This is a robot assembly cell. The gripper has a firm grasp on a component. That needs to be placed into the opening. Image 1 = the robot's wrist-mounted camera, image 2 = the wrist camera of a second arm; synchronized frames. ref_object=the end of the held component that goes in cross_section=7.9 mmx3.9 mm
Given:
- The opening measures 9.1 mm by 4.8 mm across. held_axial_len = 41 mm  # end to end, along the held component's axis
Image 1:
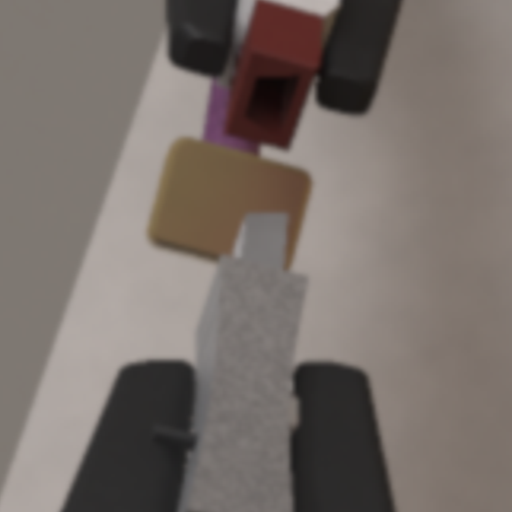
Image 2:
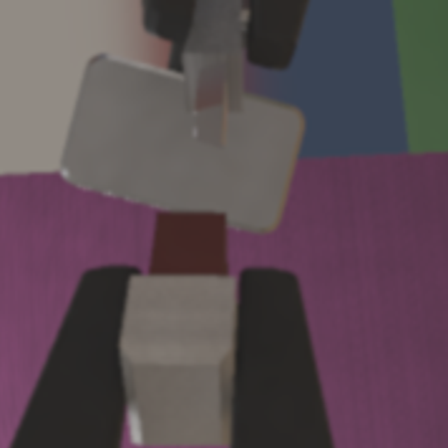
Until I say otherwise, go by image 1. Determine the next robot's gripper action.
It's lined up and straight, so slide it straight in.
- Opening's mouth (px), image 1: (270, 102)
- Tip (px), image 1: (258, 236)
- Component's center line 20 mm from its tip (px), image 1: (244, 373)
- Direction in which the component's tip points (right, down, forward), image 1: [0.04, -0.65, 0.76]
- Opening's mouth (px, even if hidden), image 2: (194, 249)
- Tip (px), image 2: (209, 126)
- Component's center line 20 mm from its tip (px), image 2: (217, 48)
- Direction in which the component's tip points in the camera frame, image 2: [-0.02, 0.66, -0.75]
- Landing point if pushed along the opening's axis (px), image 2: (197, 250)
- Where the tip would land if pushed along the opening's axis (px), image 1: (273, 101)
